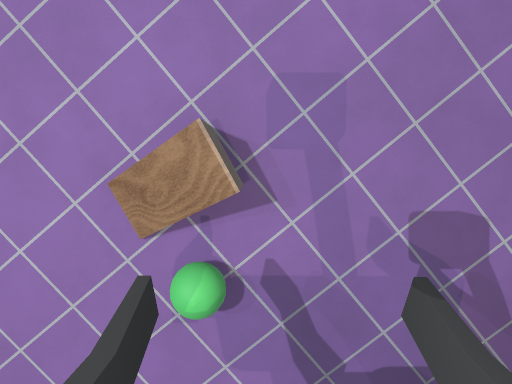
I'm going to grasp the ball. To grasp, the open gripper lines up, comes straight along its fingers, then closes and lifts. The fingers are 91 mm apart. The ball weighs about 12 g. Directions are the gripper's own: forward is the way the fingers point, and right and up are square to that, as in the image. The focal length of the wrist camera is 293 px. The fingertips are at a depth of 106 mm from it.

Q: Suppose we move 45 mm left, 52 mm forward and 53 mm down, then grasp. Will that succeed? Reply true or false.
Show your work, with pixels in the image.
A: Open fingertips: [119, 294] and [271, 294]
Their height above the table: 19 mm
Way in: clear.
The fingers overlap it by 14 mm from their tips.
Width at the pads: 32 mm
Once gripped, the pads press on it about 10° from head-on.
Weight: about 12 g
Center of mass: [198, 289]
The pads can hold that.
Answer: true
